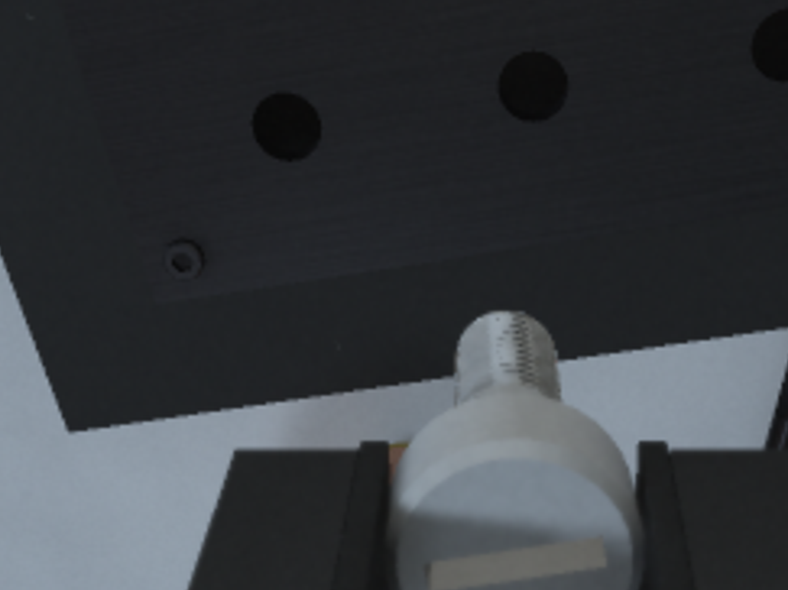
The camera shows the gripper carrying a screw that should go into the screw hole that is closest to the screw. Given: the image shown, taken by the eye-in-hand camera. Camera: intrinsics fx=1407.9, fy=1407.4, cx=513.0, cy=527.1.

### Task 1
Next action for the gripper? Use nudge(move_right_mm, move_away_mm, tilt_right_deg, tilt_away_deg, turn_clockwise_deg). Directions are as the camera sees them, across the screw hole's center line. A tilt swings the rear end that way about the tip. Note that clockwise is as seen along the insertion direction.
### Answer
nudge(3.0, -2.0, -1, 5, 0)
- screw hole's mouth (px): (533, 87)
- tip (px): (505, 356)
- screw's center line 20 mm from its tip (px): (510, 468)
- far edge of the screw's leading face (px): (506, 402)
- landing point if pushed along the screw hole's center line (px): (508, 104)
